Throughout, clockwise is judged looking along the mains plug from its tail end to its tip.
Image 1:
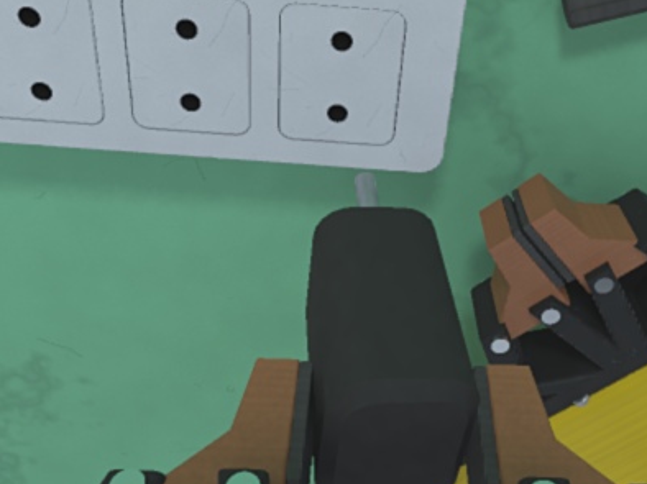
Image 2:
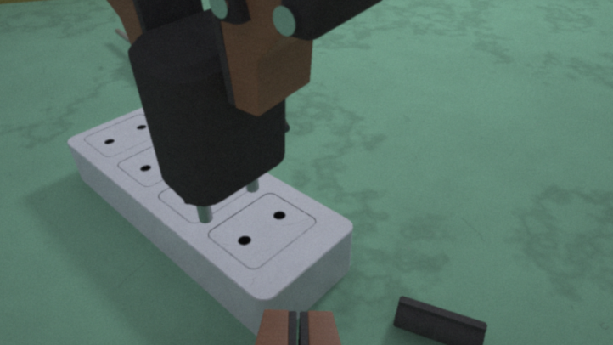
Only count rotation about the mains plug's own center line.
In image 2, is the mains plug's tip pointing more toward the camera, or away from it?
away

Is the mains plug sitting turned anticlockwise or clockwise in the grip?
clockwise
